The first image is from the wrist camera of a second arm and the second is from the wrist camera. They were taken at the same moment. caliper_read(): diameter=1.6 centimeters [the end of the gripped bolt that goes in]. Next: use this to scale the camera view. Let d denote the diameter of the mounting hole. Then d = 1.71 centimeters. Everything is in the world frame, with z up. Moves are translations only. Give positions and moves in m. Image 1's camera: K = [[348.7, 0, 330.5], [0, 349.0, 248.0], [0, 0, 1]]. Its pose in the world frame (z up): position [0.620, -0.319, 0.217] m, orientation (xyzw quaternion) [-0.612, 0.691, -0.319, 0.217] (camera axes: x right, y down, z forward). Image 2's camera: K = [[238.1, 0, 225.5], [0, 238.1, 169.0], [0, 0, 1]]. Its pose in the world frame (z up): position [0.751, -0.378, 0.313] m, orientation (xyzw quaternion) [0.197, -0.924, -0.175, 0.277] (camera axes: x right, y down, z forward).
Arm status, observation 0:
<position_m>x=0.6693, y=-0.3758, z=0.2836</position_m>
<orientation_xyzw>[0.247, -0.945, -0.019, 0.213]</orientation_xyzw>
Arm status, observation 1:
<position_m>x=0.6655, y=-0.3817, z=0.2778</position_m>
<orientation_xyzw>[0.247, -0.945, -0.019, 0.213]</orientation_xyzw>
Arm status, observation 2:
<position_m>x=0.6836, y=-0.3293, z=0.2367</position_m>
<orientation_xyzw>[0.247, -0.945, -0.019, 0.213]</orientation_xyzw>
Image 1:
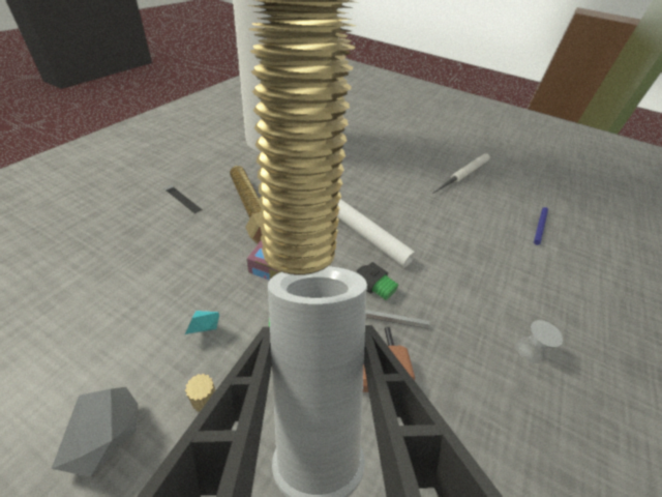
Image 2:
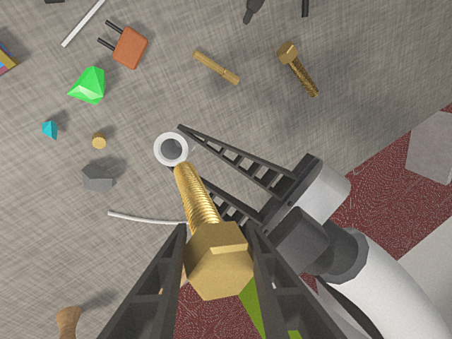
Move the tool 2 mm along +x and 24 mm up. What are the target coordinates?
x=0.6856, y=-0.3293, z=0.2607
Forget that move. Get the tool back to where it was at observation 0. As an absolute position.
x=0.6693, y=-0.3758, z=0.2836
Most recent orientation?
[0.247, -0.945, -0.019, 0.213]
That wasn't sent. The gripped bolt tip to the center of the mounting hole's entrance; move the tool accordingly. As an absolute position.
x=0.6916, y=-0.3356, z=0.2168
